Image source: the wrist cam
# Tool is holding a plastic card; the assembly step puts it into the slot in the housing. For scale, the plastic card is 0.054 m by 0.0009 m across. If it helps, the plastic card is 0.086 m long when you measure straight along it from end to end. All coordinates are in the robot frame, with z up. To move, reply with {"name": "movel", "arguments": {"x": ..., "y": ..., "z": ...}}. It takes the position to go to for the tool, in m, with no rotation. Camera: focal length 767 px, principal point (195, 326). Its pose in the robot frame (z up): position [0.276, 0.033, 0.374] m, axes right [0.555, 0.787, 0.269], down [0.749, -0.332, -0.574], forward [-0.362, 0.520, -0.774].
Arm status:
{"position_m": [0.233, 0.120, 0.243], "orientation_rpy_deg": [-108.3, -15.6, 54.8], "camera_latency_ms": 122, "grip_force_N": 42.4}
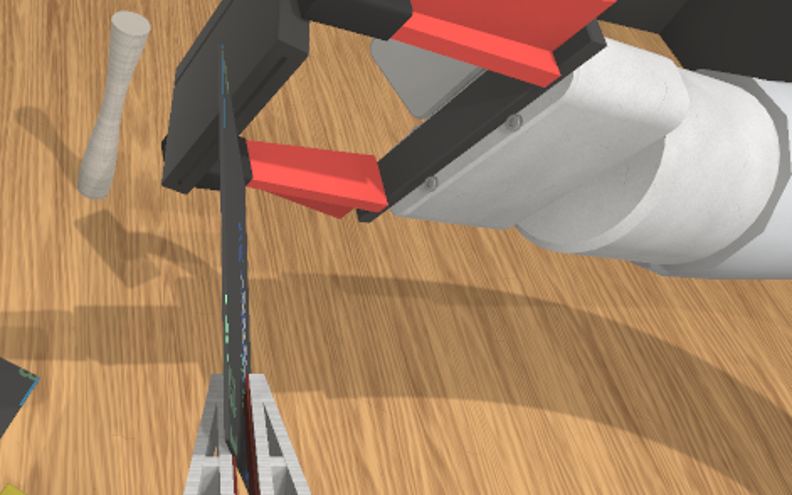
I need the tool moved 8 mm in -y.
{"name": "movel", "arguments": {"x": 0.233, "y": 0.112, "z": 0.243}}
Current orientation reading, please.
[-108.3, -15.6, 54.8]
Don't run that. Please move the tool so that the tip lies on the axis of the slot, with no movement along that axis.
{"name": "movel", "arguments": {"x": 0.232, "y": 0.120, "z": 0.239}}
